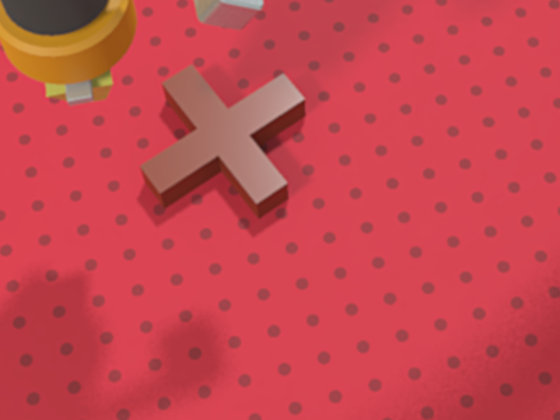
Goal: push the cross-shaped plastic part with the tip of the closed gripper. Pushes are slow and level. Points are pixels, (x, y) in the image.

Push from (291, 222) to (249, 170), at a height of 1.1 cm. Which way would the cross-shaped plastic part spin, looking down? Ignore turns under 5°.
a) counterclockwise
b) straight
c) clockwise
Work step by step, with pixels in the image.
In the image, it goes mostly up.
The center of mass is at (224, 140).
The push's line passes through the center of mass.
Pushing up, through the center of mass, slides it with almost no turn.
Answer: b
